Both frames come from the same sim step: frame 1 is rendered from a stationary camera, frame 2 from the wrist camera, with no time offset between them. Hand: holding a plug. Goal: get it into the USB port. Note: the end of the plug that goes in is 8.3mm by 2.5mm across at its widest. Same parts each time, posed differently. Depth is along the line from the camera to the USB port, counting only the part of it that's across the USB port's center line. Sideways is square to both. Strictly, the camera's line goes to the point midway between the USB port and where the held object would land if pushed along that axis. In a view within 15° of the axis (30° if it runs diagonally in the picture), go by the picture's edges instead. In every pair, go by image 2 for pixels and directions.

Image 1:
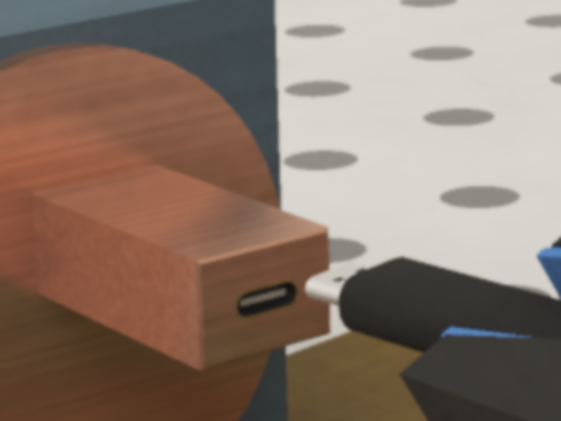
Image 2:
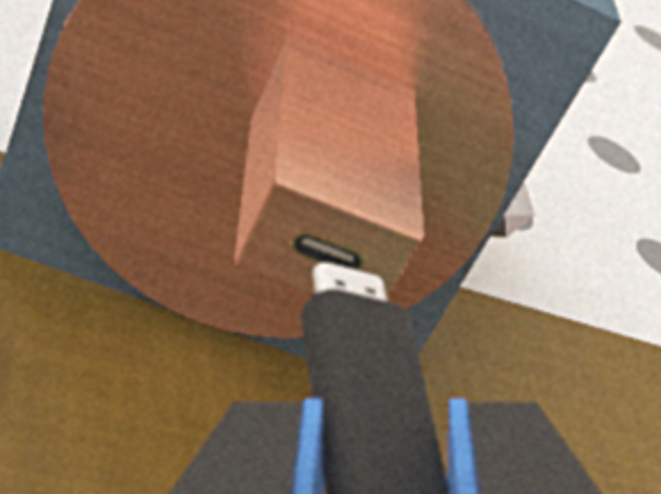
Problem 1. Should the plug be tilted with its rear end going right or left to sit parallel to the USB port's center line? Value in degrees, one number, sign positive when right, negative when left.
-7

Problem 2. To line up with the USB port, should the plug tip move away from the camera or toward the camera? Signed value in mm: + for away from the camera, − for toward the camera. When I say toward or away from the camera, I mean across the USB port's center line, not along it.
4.9

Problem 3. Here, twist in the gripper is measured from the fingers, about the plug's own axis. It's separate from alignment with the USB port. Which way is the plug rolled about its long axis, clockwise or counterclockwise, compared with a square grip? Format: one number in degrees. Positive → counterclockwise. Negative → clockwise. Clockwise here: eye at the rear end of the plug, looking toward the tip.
-23

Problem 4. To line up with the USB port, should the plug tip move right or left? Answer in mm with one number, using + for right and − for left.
-2.4
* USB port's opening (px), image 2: (327, 253)
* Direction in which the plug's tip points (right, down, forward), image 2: [-0.13, -0.72, 0.68]

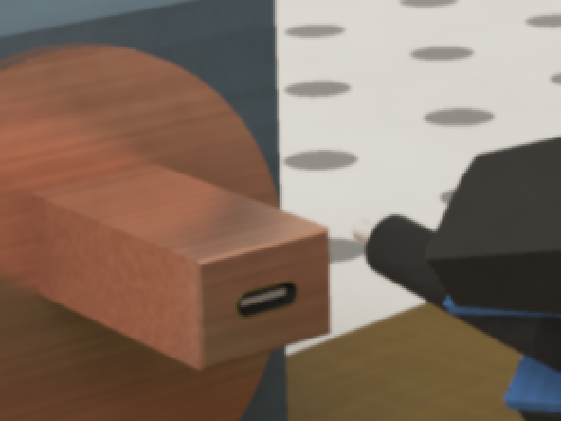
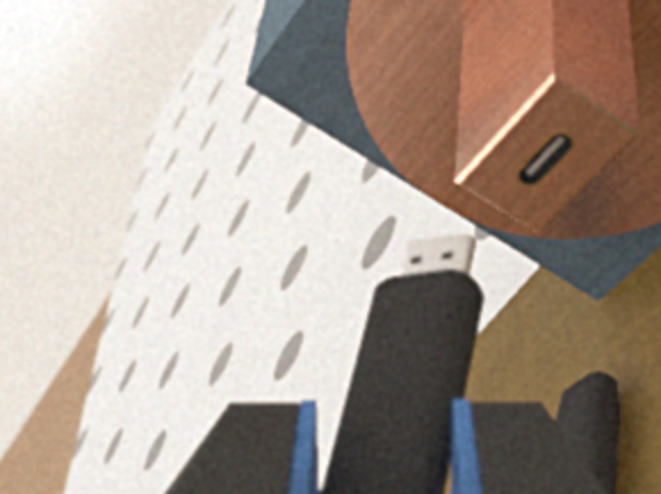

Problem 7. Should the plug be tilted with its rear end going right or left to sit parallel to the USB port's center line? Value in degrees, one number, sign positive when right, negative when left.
8

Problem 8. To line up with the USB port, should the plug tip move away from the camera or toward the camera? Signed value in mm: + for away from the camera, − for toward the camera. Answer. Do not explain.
6.6

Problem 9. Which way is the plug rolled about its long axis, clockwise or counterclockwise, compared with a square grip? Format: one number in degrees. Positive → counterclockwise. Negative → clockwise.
23

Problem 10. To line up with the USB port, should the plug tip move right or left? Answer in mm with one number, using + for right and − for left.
11.8
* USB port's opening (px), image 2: (545, 159)
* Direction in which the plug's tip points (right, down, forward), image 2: [0.20, -0.84, 0.51]

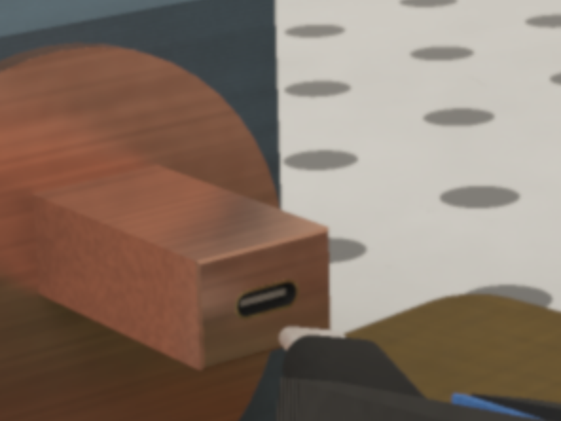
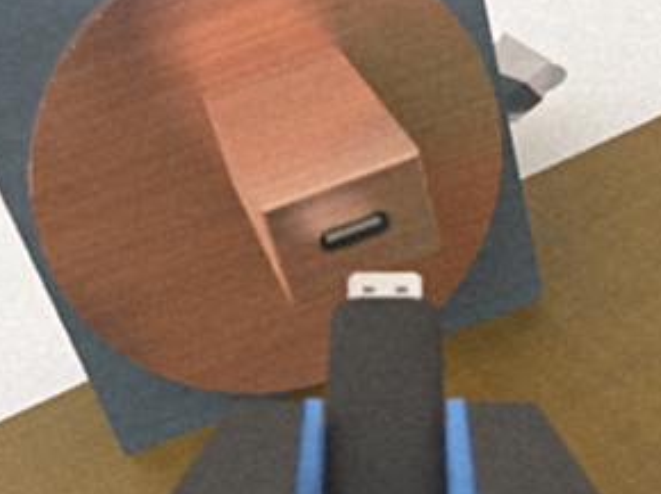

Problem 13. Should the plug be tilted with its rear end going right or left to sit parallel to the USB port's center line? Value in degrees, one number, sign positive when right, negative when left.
18

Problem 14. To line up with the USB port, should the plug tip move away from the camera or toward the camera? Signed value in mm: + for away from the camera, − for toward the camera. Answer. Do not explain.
-3.1

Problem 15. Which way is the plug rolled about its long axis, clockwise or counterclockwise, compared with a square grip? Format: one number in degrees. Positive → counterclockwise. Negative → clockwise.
0
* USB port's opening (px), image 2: (355, 231)
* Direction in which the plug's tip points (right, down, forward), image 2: [0.00, -0.71, 0.70]
